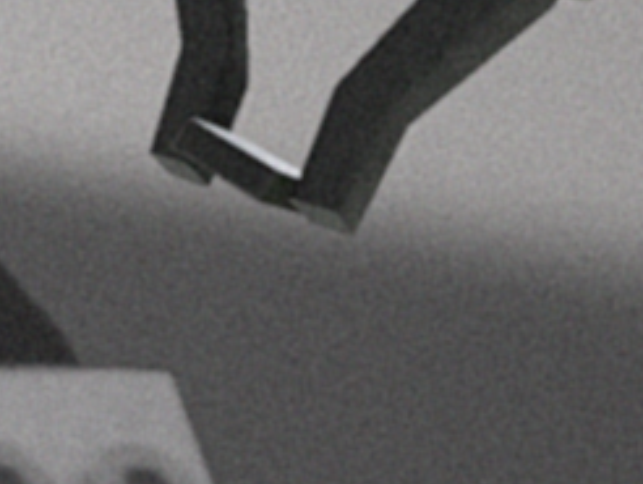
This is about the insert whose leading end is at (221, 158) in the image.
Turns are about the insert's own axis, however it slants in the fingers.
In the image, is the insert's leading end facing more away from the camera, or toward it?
Toward
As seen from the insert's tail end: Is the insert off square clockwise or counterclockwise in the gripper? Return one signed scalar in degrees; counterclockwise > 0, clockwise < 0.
15
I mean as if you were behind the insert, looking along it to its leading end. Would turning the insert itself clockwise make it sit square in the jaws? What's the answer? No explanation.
Yes
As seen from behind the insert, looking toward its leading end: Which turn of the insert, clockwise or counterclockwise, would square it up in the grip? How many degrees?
15° clockwise
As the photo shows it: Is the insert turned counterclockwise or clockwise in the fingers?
Clockwise
